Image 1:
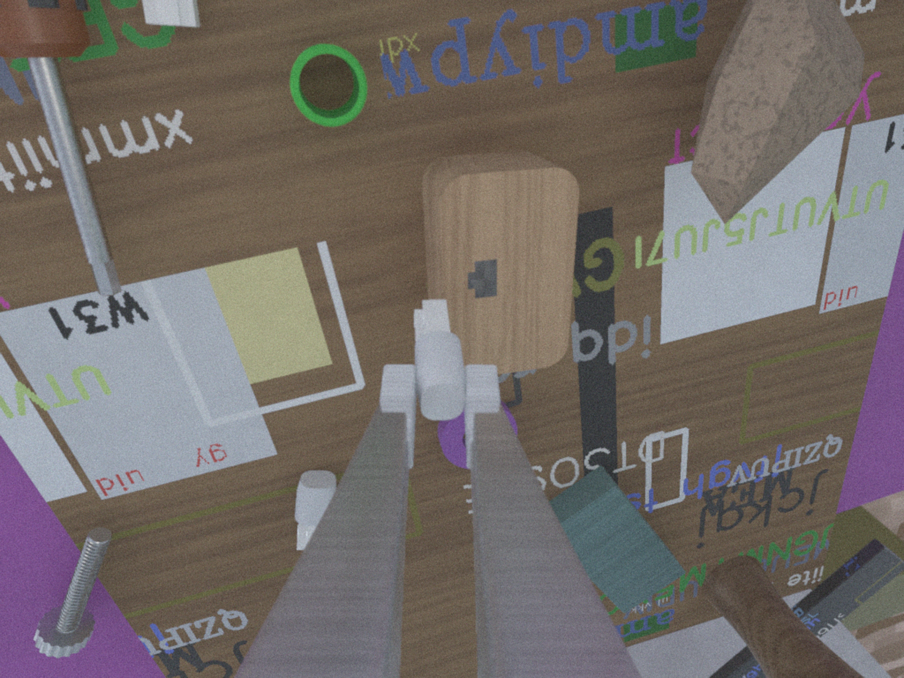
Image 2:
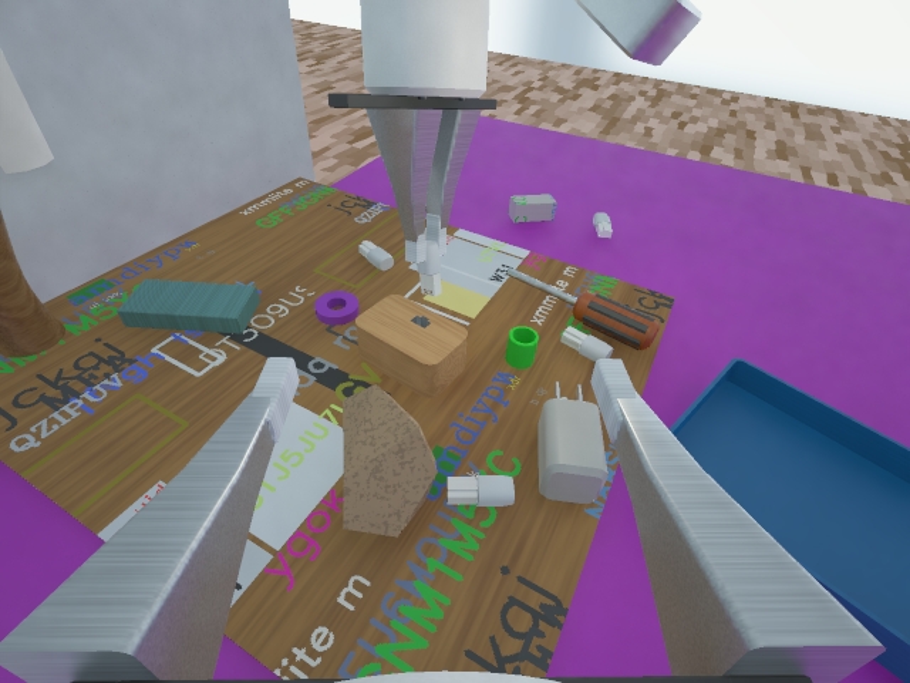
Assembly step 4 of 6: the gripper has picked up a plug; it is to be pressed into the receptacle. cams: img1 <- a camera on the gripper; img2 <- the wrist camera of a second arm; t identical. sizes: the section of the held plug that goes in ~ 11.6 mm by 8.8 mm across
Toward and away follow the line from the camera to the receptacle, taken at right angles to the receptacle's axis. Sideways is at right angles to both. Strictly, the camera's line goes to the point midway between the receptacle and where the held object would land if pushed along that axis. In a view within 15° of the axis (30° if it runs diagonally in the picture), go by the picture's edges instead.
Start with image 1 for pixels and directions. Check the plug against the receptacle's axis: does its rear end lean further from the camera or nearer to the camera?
further
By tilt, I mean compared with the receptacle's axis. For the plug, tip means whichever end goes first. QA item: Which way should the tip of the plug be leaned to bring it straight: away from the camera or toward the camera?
The tip should be leaned 9.9° away from the camera.
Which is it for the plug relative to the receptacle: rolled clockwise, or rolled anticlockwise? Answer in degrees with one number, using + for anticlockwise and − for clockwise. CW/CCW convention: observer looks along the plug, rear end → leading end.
-2.0
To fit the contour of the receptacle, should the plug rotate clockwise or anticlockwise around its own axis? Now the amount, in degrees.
anticlockwise, 2.0°
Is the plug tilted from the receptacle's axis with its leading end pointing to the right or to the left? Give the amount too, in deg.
right, 13.1°
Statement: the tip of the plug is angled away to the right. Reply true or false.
true
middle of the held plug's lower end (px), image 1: [433, 315]
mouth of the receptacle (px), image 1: [486, 279]
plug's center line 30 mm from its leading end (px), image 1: [441, 392]
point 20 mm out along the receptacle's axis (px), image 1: [505, 305]
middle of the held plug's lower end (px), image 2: [431, 293]
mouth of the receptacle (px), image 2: [420, 321]
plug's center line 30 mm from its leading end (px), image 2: [426, 248]
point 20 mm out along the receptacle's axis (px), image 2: [420, 296]
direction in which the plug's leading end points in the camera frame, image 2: [0.08, 0.88, 0.47]
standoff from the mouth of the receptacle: 9.3 mm
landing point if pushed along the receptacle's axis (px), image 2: [431, 304]
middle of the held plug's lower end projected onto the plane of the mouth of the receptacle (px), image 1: [427, 302]
